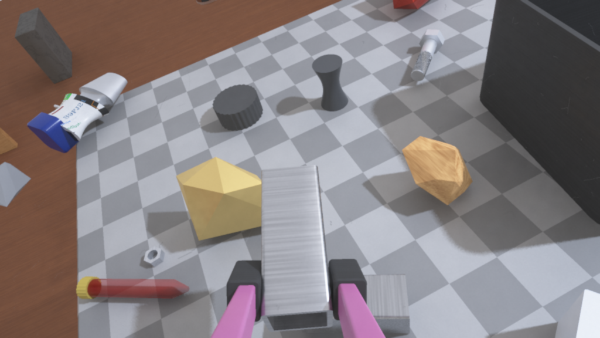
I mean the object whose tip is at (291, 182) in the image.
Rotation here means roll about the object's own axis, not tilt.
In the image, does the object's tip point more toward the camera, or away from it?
Away
